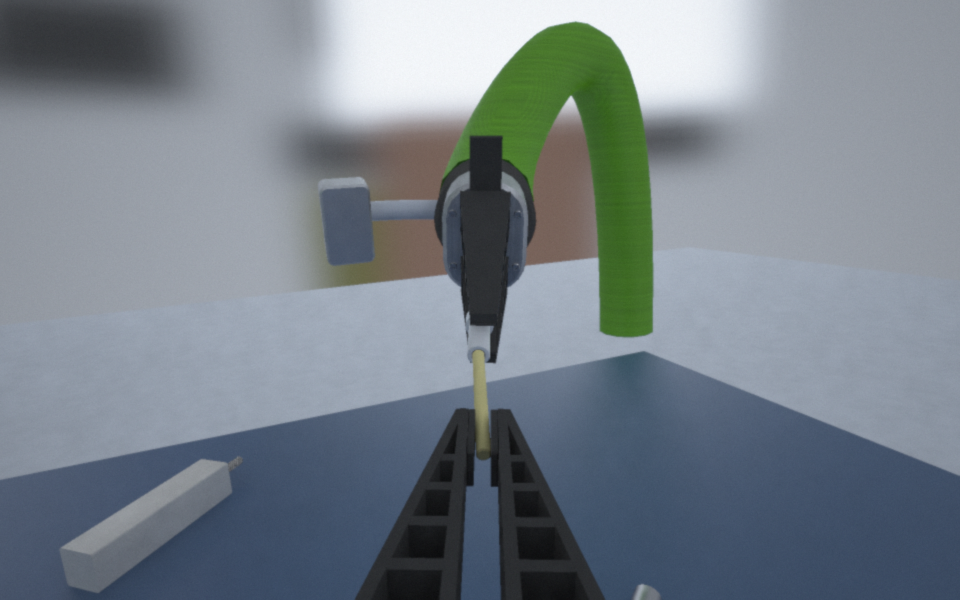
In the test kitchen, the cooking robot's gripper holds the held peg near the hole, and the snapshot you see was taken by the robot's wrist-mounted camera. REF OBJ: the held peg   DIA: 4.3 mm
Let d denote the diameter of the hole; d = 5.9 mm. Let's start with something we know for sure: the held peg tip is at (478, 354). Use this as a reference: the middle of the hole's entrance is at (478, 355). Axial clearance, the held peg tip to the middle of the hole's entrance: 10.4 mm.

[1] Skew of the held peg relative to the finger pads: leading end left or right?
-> left

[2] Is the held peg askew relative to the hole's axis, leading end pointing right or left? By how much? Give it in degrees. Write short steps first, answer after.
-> Leading end at (478, 354)
50 mm back along its center line: (482, 442)
If it were straight, that would be at (475, 445)
The difference has a component of 7.4 px right
At about 3.48 px/mm, that's 7.4 / 3.48 = 2.1 mm
Its back end leans asin(2.1 / 50) = 2° that way, so its leading end points left
Answer: left, 2°

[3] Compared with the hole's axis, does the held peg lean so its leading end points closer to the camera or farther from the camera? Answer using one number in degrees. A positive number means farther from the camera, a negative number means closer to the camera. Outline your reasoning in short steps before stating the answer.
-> Leading end at (478, 354)
50 mm back along its center line: (482, 442)
If it were straight, that would be at (475, 445)
The difference has a component of 2.9 px closer to the camera
At about 2.73 px/mm, that's 2.9 / 2.73 = 1.1 mm
Its back end leans asin(1.1 / 50) = 1° that way, so its leading end points farther from the camera
Answer: 1

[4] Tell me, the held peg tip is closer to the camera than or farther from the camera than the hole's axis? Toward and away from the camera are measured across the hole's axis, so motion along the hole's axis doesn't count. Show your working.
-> Leading end at (478, 354), hole at (478, 355)
Gap along the axis ≈ 10.4 mm
Pushed straight in, it lands at (478, 340)
Its miss has a component of 15.4 px closer to the camera
Scale that way ≈ 2.2 px/mm
Offset = 15.4 / 2.2 = 7.0 mm
Answer: closer

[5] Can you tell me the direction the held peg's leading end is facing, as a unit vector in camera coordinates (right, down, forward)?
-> [-0.03, -0.42, 0.91]

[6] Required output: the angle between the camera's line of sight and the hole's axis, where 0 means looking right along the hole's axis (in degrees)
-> 32°

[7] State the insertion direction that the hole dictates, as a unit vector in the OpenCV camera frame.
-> [0.01, -0.43, 0.90]
